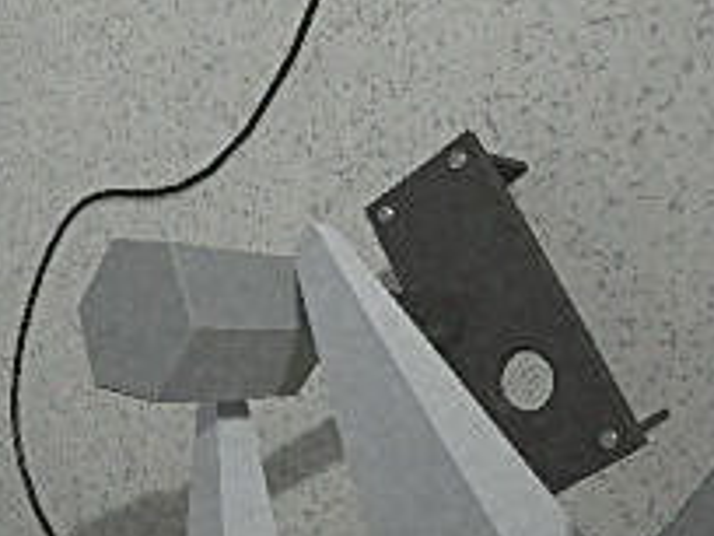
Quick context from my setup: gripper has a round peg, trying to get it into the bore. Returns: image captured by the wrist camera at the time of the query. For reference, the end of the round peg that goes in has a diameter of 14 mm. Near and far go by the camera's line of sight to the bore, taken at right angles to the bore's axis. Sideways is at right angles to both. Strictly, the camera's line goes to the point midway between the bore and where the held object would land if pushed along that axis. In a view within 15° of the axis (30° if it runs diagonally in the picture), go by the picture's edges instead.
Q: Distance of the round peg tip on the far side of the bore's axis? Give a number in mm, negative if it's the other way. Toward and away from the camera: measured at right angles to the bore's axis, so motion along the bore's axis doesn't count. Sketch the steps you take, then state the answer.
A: Tip at [439, 321], bore at [521, 382]
Gap along the axis ≈ 3.5 mm
Pushed straight in, it lands at [446, 321]
Its miss has a component of 67.7 px farther from the camera
Scale that way ≈ 3.94 px/mm
Offset = 67.7 / 3.94 = 17.2 mm
=> 17.2

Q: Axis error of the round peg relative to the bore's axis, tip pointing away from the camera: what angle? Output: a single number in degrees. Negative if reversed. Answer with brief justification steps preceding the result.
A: If it were straight, the round peg would be seen about 29° from end-on
It's seen about 31° from end-on
Its back end leans 31 - 29 = 2° farther from the camera, so its tip points closer to the camera
=> -2

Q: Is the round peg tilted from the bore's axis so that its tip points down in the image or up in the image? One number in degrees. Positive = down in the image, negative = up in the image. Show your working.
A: Tip at [439, 321]
50 mm back along its center line: [302, 324]
If it were straight, that would be at [307, 329]
The difference has a component of 5.8 px up in the image
At about 5.1 px/mm, that's 5.8 / 5.1 = 1.1 mm
Its back end leans asin(1.1 / 50) = 1° that way, so its tip points down in the image
=> 1

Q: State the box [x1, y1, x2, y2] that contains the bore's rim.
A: [492, 352, 551, 413]

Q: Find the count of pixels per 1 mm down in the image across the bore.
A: 4.2

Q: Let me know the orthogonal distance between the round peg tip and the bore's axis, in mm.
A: 24.8
